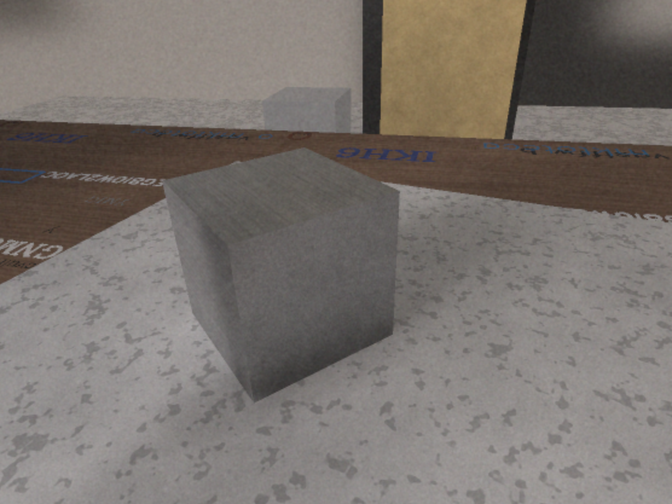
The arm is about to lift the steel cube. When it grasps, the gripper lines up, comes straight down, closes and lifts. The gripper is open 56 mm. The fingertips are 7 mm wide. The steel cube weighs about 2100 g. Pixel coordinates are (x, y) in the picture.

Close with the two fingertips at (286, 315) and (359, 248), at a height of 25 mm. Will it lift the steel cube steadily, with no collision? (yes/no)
no
